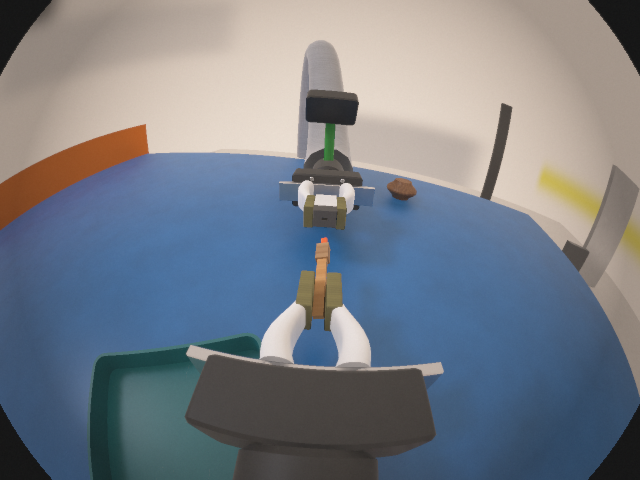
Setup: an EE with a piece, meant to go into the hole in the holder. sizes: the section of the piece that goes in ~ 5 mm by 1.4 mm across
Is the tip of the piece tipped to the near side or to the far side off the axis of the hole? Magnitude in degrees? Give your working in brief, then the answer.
Tip at (324, 238)
50 mm back along its center line: (320, 291)
If it were straight, that would be at (321, 282)
The difference has a component of 9.2 px to the far side
At about 1.21 px/mm, that's 9.2 / 1.21 = 7.6 mm
Its tail end leans asin(7.6 / 50) = 9° that way, so its tip points to the near side
So: 9 degrees to the near side
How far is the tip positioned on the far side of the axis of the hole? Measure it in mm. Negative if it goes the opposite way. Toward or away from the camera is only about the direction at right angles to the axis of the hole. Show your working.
Tip at (324, 238), hole at (324, 219)
Gap along the axis ≈ 20.5 mm
Pushed straight in, it lands at (324, 225)
Its miss has a component of 6.8 px to the far side
Scale that way ≈ 1.06 px/mm
Offset = 6.8 / 1.06 = 6.4 mm
So: +6.4
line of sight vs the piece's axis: 40 degrees
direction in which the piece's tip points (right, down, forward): [0.06, -0.64, 0.76]
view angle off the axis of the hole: 26 degrees
